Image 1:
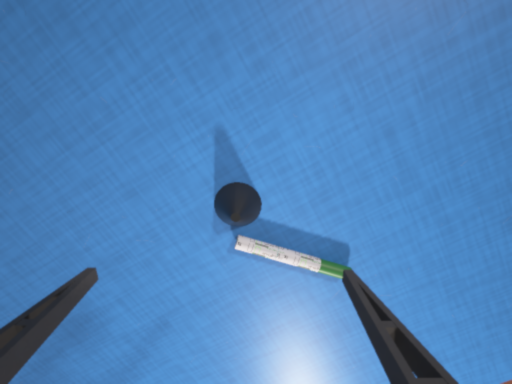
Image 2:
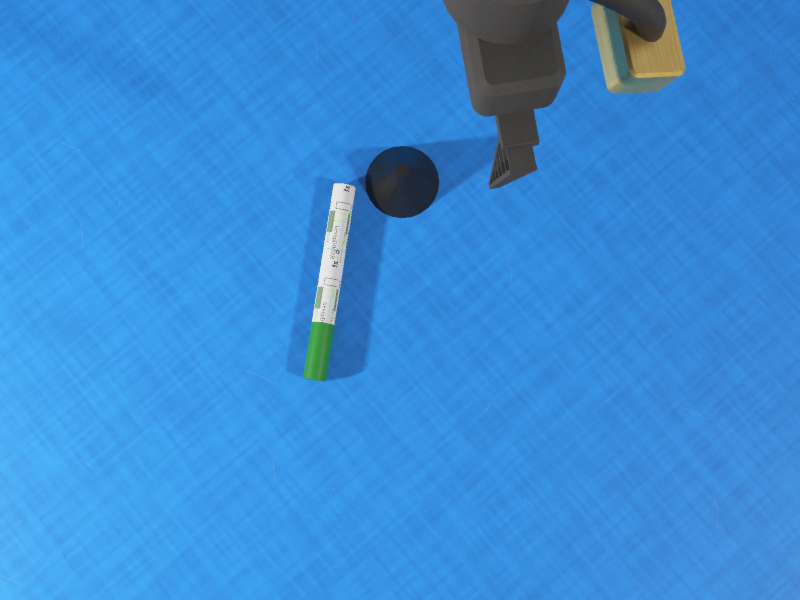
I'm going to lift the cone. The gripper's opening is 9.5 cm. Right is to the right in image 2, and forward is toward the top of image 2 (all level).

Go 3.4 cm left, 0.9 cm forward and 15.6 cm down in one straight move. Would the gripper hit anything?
No
